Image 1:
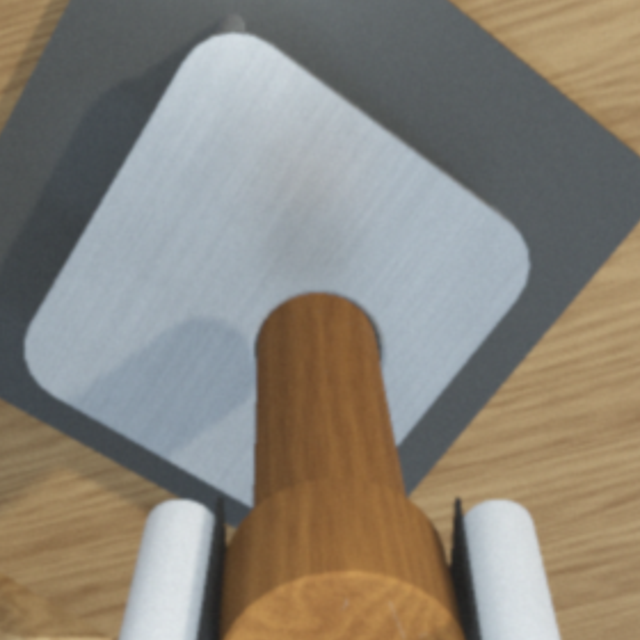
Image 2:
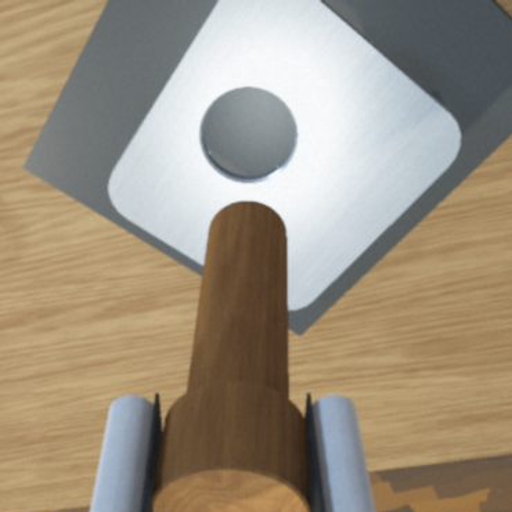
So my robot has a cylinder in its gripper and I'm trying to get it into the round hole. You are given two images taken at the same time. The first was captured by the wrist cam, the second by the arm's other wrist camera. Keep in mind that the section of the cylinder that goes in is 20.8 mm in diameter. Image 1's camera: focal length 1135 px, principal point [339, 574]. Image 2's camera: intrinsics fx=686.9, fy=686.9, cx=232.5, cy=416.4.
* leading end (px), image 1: [317, 350]
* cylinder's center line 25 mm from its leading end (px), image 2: [243, 293]
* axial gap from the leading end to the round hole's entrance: 28.1 mm
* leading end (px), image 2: [247, 236]
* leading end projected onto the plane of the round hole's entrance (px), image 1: [312, 292]
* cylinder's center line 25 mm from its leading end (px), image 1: [322, 414]
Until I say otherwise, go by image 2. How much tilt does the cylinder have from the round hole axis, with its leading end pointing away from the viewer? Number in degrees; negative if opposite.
0
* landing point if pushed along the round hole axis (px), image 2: [250, 182]
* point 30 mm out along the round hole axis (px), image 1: [323, 424]
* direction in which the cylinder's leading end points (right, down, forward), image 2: [0.05, -0.73, 0.68]
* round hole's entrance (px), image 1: [317, 356]
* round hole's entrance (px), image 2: [248, 137]
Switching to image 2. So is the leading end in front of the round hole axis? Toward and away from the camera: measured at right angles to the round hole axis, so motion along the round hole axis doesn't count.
no
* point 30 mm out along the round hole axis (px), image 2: [244, 192]
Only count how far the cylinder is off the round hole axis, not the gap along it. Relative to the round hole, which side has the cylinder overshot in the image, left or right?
Right
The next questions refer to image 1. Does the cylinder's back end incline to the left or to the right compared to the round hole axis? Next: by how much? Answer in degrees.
0°
